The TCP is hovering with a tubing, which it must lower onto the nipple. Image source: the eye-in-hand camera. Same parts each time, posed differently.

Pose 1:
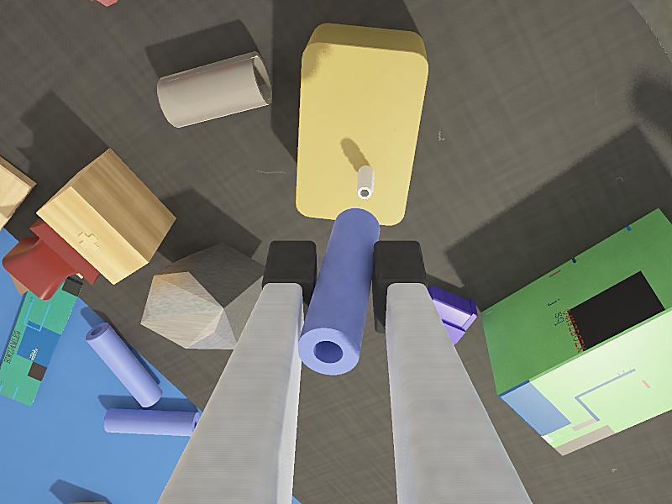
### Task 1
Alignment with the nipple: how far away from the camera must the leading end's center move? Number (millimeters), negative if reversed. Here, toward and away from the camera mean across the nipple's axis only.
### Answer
4

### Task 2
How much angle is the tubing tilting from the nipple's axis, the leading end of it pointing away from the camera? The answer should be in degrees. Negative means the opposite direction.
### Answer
0

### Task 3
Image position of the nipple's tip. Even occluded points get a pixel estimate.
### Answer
[364, 193]

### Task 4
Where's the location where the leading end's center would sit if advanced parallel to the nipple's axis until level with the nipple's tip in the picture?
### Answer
[361, 179]

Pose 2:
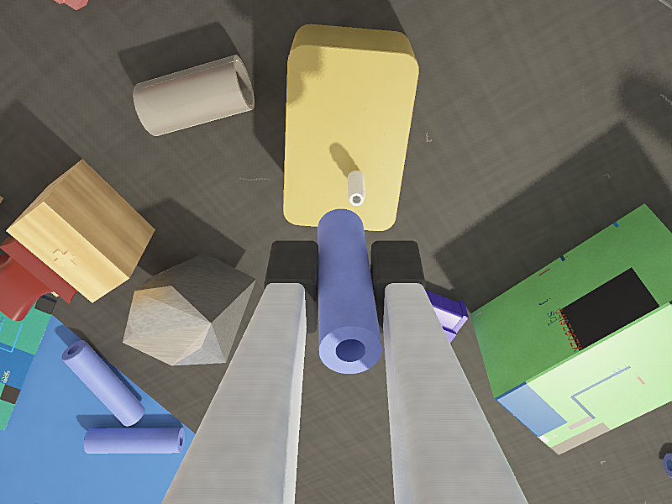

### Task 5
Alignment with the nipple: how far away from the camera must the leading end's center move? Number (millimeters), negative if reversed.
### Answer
3

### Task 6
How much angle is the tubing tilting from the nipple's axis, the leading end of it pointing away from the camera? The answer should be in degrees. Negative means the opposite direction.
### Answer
2

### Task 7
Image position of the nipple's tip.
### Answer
[356, 199]

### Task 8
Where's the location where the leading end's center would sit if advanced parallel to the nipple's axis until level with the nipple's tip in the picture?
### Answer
[340, 189]

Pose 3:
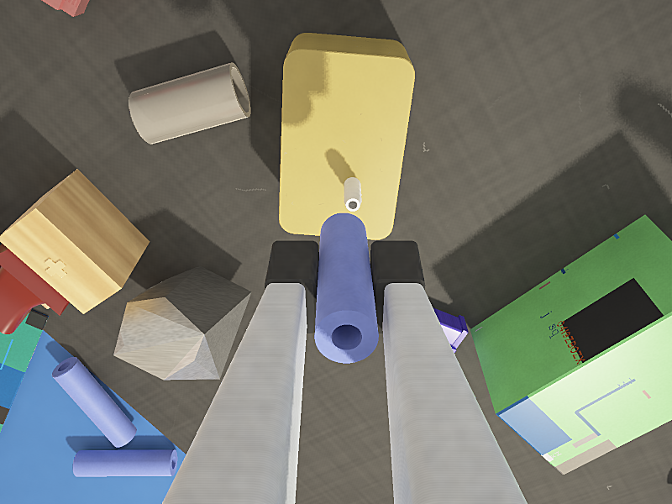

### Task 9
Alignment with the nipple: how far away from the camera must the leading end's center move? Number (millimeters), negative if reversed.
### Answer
1

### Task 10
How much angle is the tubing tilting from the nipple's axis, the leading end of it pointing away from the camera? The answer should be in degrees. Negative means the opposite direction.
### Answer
4

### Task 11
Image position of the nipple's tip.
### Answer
[352, 205]

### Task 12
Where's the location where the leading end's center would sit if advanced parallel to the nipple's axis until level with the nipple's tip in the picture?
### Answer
[343, 202]

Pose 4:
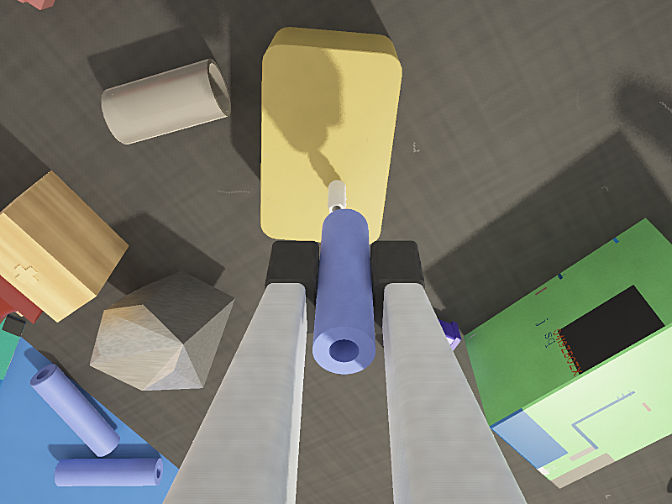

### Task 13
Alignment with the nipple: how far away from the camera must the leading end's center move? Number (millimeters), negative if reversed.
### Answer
0

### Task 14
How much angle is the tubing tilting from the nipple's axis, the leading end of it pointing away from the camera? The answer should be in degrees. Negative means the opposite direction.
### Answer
-1

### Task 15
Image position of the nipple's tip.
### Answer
[336, 209]

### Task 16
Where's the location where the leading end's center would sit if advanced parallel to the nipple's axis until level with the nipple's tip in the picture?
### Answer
[345, 211]
